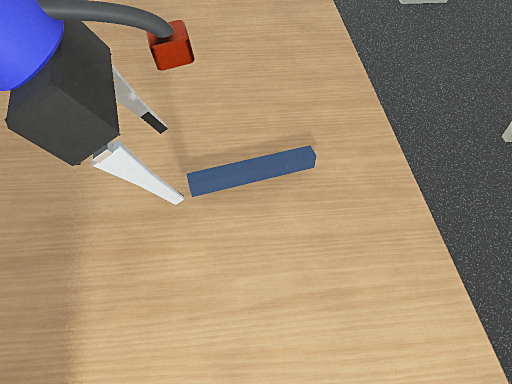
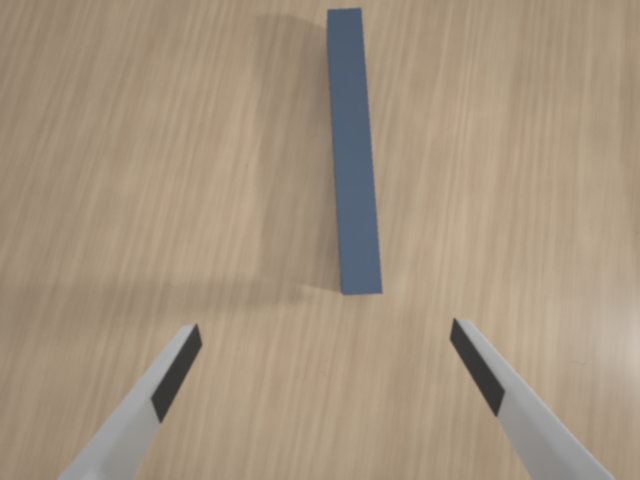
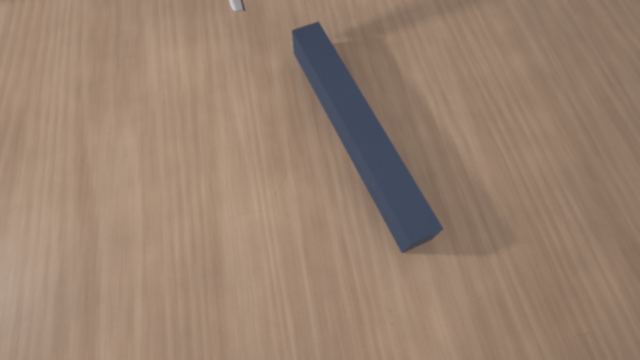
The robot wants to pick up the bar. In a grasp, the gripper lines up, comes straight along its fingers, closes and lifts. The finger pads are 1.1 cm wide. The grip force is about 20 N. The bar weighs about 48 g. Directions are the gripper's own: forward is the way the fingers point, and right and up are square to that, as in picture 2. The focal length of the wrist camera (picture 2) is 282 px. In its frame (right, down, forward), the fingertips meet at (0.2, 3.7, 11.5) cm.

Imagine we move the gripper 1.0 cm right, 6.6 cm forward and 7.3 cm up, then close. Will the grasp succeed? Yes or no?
Yes

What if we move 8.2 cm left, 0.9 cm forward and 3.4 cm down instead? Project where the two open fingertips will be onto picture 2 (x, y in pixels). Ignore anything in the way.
(54, 379) and (262, 375)

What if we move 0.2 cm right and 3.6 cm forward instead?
(230, 286) and (425, 281)

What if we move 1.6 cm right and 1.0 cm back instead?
(232, 352) and (505, 346)

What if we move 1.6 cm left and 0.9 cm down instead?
(166, 352) and (409, 346)
